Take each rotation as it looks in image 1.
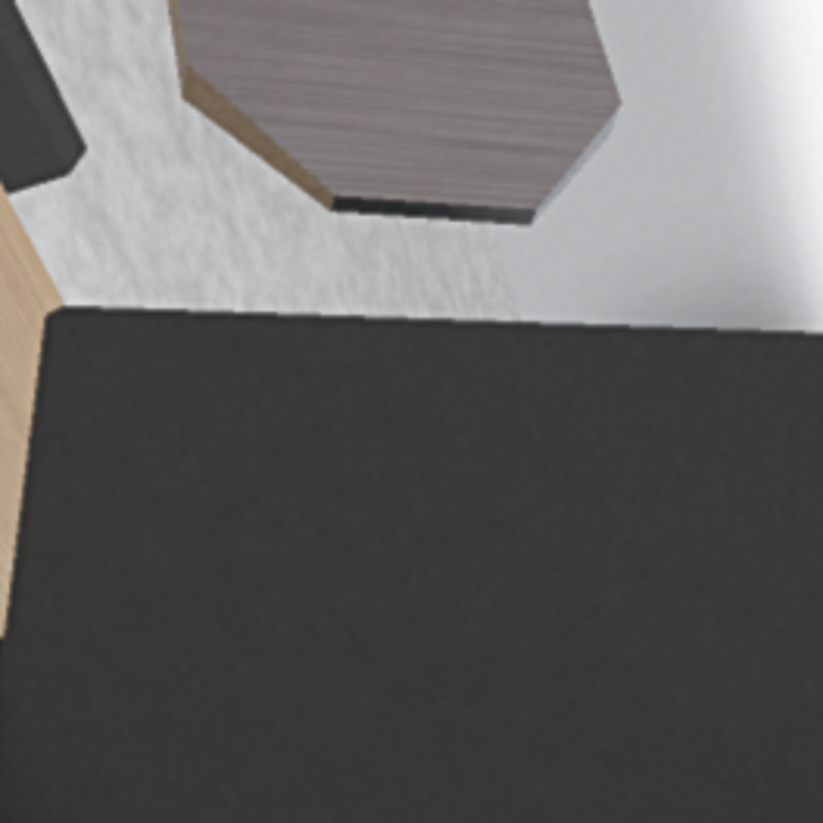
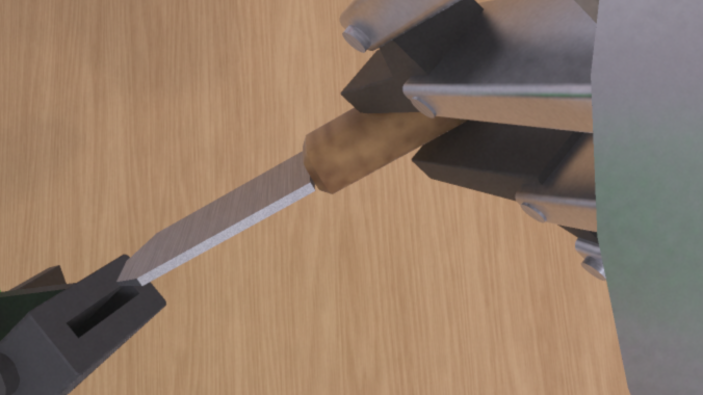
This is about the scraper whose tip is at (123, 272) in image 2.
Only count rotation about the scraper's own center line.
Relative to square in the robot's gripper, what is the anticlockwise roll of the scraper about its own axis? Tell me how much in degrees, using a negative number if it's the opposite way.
-1
